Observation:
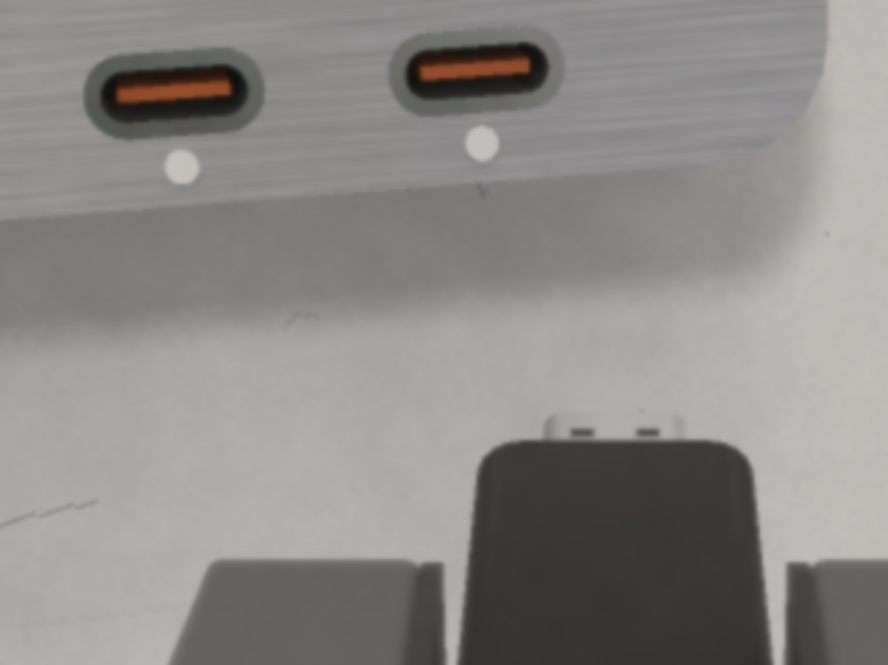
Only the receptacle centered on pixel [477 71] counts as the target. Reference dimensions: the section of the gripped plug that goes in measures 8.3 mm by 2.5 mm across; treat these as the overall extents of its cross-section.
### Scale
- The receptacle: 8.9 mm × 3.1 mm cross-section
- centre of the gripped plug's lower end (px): [615, 431]
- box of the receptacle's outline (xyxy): [404, 42, 548, 100]
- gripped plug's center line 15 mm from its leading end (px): [615, 539]
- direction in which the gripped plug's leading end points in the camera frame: [0.00, -0.49, 0.87]
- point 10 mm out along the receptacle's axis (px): [499, 95]
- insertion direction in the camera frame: [-0.17, -0.37, 0.91]
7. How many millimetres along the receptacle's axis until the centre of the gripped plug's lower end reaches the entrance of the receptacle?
Hard to tell when looking along the axis: probably 7 to 27 mm. A look from the side would settle it.
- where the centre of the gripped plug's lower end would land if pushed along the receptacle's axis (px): [555, 345]
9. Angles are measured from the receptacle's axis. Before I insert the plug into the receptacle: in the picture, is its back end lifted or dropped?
Dropped
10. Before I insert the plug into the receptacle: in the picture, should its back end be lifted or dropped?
Lifted
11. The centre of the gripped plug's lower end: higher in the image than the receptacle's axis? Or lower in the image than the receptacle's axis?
lower
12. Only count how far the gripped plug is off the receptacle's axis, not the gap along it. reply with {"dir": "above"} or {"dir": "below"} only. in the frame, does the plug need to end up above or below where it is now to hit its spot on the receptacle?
{"dir": "above"}
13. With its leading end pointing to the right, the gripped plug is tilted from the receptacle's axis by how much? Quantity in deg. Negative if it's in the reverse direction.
10
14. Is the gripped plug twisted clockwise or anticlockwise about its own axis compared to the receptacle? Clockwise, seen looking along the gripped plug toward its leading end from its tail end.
clockwise
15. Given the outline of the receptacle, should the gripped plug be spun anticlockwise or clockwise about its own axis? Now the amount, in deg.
2° anticlockwise
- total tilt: 12°
